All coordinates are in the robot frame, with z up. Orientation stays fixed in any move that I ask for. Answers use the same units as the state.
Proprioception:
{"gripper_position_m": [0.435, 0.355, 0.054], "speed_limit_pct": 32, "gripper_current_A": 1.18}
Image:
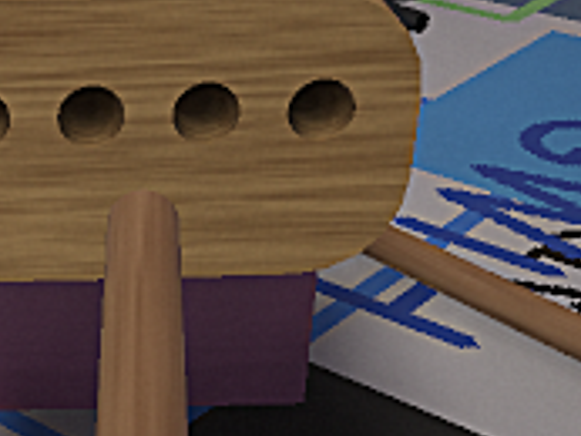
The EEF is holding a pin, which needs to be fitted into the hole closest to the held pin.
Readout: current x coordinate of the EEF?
0.435 m
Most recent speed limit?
32%
